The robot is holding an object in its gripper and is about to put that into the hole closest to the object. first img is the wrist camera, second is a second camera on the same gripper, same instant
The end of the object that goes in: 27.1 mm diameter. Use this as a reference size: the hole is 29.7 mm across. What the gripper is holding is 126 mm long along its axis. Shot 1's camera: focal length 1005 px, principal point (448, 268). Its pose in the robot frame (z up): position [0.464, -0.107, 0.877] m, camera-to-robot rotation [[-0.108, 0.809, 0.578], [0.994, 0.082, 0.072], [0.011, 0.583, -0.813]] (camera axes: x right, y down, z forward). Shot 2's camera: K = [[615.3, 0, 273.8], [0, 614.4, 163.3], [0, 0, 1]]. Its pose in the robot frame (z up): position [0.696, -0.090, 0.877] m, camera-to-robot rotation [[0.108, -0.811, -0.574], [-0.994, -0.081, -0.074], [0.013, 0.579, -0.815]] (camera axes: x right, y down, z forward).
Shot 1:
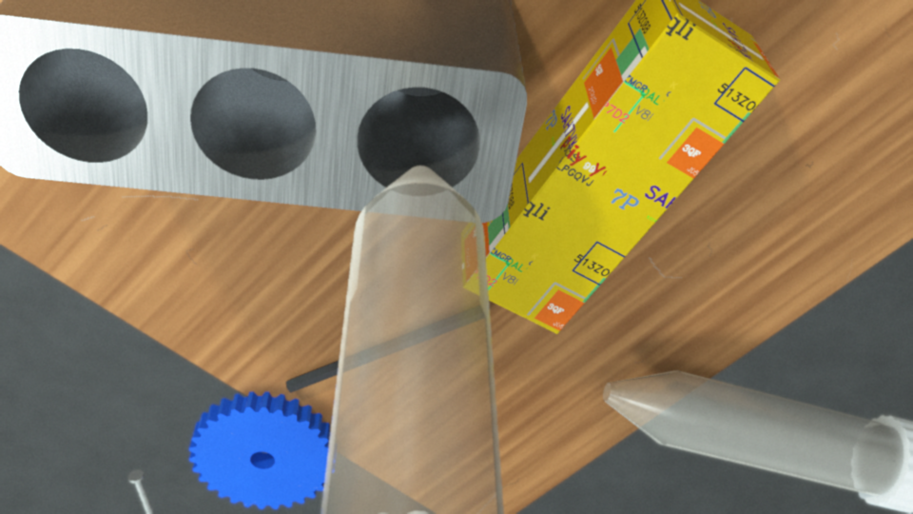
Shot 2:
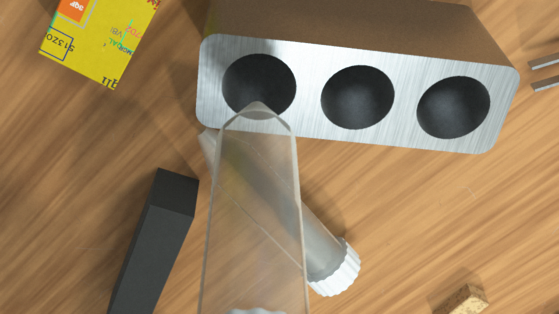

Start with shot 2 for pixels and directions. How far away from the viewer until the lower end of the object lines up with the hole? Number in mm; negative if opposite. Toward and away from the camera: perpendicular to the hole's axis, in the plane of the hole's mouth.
0.0

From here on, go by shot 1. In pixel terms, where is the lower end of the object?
(420, 178)

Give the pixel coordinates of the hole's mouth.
(418, 143)

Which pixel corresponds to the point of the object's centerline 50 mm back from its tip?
(417, 315)

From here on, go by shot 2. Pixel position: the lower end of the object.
(256, 109)

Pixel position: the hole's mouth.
(259, 87)

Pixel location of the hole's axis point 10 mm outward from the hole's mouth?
(258, 100)

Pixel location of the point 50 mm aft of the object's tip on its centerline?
(255, 191)

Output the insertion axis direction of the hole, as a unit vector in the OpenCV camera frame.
[-0.01, -0.58, 0.82]

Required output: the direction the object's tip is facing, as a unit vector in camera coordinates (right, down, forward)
[-0.01, -0.58, 0.82]

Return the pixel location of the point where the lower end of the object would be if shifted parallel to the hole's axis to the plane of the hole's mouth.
(257, 87)

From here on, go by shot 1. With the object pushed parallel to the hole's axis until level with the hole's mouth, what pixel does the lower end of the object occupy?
(421, 143)

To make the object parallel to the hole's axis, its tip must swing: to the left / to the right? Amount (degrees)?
0°

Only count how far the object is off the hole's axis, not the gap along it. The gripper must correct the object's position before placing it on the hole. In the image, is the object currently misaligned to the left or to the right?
To the right

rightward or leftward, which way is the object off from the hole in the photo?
rightward
